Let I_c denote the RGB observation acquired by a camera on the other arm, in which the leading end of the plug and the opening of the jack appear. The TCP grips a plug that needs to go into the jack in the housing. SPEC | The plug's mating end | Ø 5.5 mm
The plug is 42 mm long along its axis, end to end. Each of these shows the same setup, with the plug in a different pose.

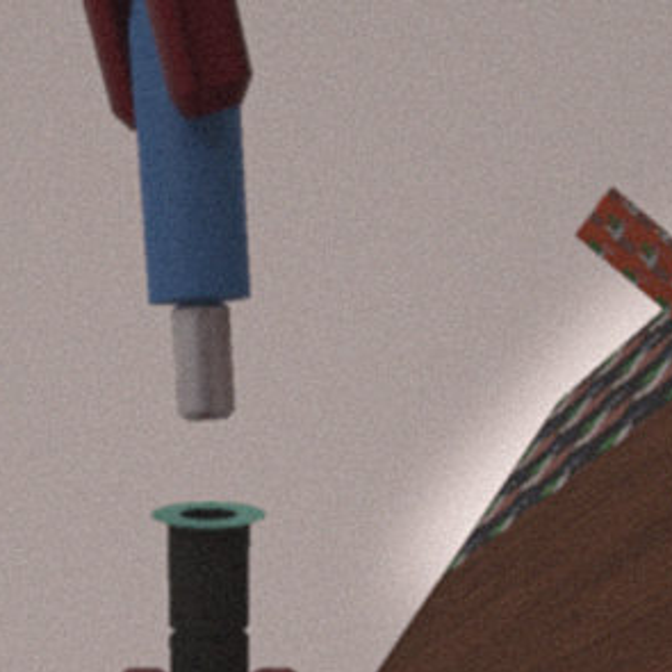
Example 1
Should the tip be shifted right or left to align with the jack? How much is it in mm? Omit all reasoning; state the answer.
0 mm
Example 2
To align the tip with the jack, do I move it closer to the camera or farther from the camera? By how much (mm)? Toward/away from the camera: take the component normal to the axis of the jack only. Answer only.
farther, 8 mm
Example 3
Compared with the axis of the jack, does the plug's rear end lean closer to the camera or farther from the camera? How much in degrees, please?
farther, 8°
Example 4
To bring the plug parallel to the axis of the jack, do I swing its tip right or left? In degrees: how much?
left, 3°
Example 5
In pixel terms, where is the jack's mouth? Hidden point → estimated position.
(208, 514)

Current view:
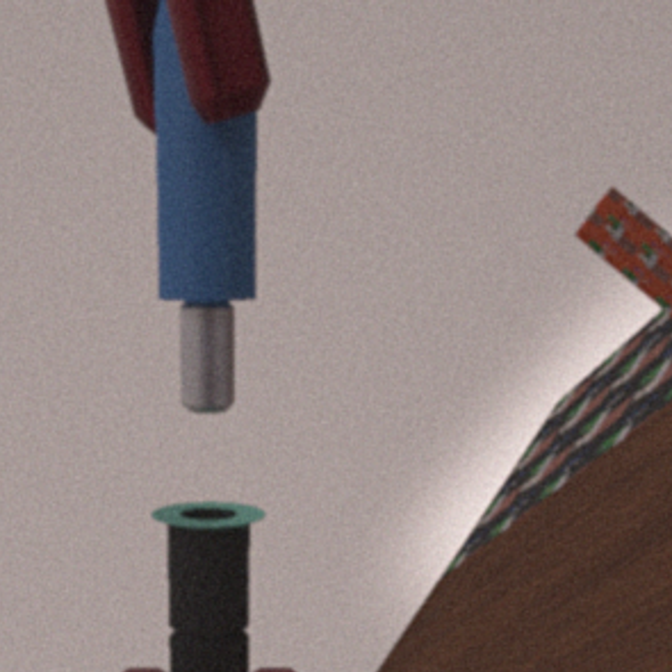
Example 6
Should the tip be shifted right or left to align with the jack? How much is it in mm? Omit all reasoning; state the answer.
0 mm
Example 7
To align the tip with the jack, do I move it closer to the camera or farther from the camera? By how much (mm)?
0 mm
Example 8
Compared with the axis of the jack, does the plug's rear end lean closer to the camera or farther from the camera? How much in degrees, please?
0°
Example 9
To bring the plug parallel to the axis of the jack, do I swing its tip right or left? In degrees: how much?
0°
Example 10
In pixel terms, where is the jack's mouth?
(208, 514)
